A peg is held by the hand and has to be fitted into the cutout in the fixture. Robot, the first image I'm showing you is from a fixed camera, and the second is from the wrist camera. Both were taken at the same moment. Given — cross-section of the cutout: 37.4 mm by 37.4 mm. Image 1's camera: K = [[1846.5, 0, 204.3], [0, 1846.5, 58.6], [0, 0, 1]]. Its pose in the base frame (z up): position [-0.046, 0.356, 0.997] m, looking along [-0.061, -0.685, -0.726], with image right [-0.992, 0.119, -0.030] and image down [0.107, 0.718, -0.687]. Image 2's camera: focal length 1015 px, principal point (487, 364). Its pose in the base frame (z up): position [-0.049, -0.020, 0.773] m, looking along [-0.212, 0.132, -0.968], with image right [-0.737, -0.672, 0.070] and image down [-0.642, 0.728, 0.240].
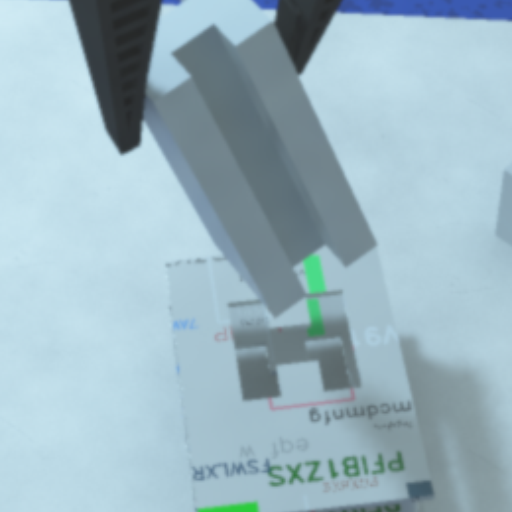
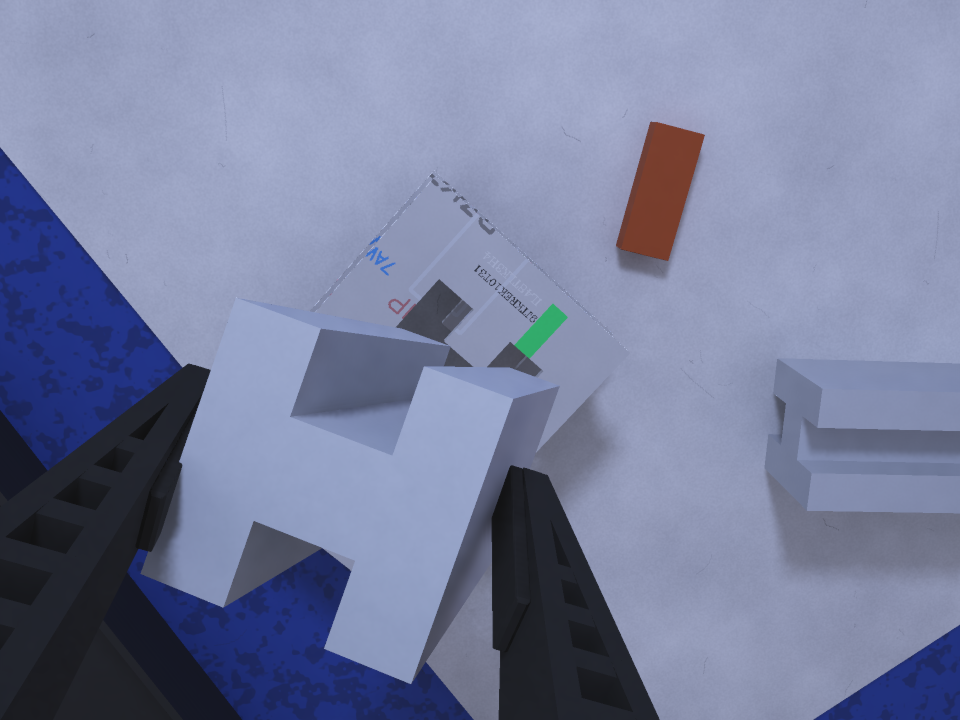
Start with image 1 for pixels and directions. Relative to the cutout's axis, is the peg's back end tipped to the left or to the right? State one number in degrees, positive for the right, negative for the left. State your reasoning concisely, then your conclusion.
Tip at (294, 244)
50 mm back along its center line: (239, 138)
If it were straight, that would be at (295, 133)
The difference has a component of 56.6 px to the left
At about 3.63 px/mm, that's 56.6 / 3.63 = 15.6 mm
Its back end leans asin(15.6 / 50) = 18° that way, so its tip points to the right
Final answer: -18

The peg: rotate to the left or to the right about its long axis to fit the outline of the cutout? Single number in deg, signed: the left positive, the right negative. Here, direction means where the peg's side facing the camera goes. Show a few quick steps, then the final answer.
Across its tip, its midline runs from (244, 280) to (345, 209)
Matched to the cutout, that would run from (236, 263) to (353, 225)
So it's rolled about 23° to the right
Final answer: 23

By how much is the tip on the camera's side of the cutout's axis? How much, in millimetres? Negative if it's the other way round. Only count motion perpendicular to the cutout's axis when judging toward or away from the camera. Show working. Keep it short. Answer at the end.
Image 1: tip at (294, 244), cutout at (293, 344)
Image 2: tip at (451, 436), cutout at (444, 377)
Let g be the gap along the axis, d the offset away from image 1's camera, and s the offset to the right in image 1
s ≈ 0.0 mm
In image 1 it looks 29.0 mm out along the axis: 0.57 g + 0.82 d = 29.0
In image 2 it looks 13.0 mm out along the axis: 0.25 g - 0.52 d + 0.82 s = 13.0
Solving: g = 51.3 mm, d = -0.3 mm
Final answer: 0.3
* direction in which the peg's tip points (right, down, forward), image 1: [0.34, 0.65, 0.68]
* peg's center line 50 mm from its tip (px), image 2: (403, 455)
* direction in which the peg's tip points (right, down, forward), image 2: [0.13, 0.00, 0.99]
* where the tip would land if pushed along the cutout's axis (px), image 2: (444, 377)
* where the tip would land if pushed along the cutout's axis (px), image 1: (293, 344)

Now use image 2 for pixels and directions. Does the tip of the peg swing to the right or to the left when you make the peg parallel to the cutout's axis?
left

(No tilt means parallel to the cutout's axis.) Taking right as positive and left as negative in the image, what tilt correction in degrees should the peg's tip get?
-11°
